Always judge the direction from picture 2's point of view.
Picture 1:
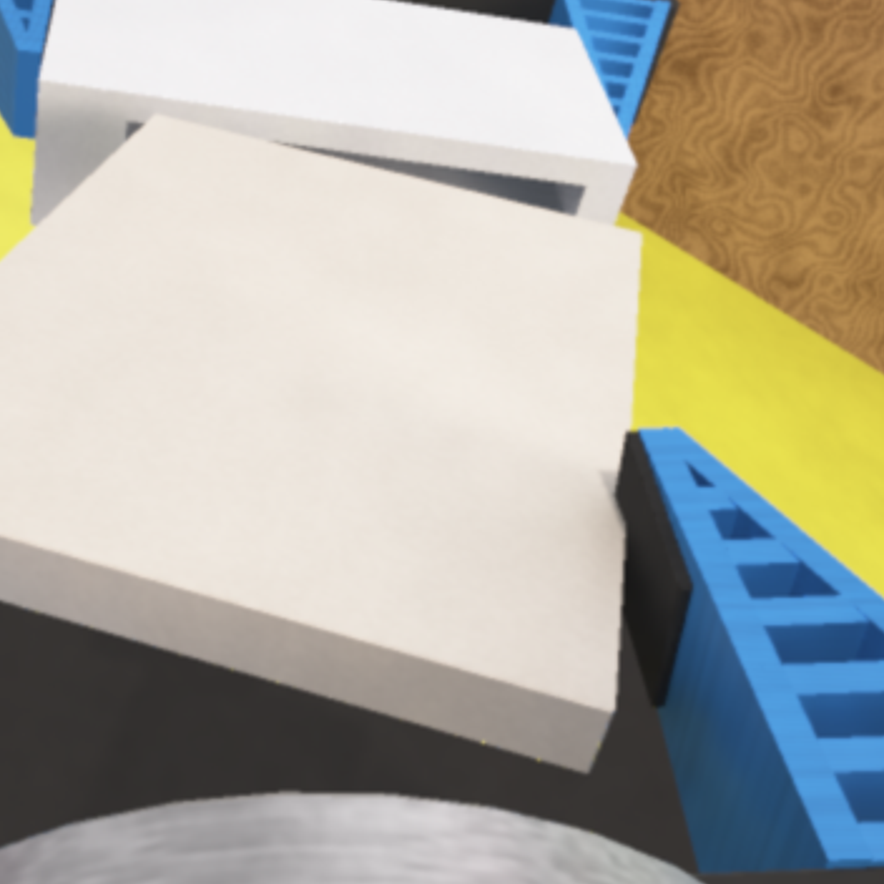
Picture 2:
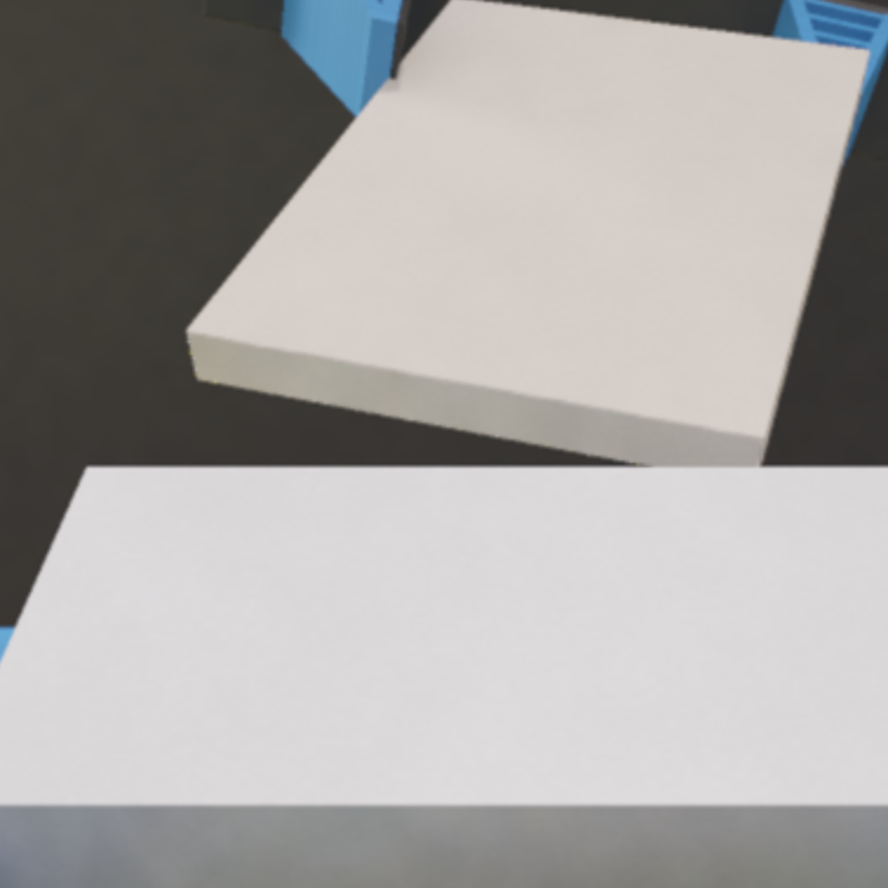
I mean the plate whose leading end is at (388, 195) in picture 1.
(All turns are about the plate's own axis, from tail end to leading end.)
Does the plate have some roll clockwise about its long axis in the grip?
No
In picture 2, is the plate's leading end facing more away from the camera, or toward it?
Toward
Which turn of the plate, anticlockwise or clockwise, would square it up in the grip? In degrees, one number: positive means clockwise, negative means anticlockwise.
+12
